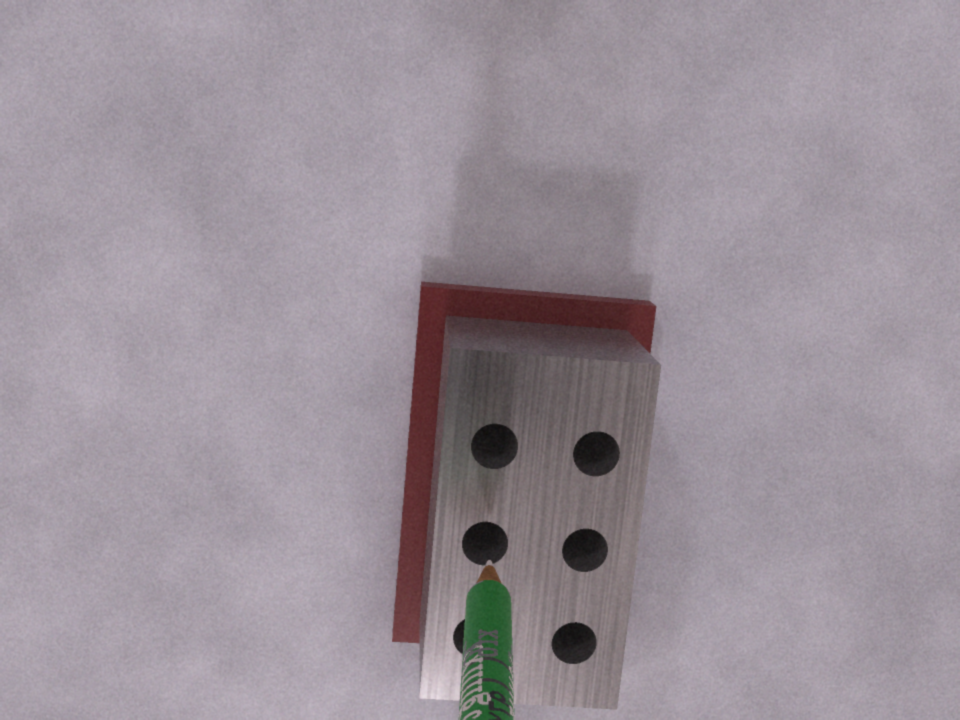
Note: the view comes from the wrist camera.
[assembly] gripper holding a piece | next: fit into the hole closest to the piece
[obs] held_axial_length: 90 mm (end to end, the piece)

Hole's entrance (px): [485, 543]
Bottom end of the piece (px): [489, 561]
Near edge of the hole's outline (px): [481, 521]
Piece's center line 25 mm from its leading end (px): [488, 622]
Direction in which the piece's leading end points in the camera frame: [0.01, -0.21, 0.98]
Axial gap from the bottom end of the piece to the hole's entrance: 8.7 mm
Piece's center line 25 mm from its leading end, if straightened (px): [498, 621]
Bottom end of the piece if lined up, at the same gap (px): [487, 561]
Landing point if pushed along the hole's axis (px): [486, 544]
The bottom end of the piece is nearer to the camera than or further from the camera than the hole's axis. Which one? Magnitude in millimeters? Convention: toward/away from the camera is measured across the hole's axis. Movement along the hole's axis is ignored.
Further, 0.2 mm
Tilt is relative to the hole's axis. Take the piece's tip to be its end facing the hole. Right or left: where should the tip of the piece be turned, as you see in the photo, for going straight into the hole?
left
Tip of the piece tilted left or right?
Right
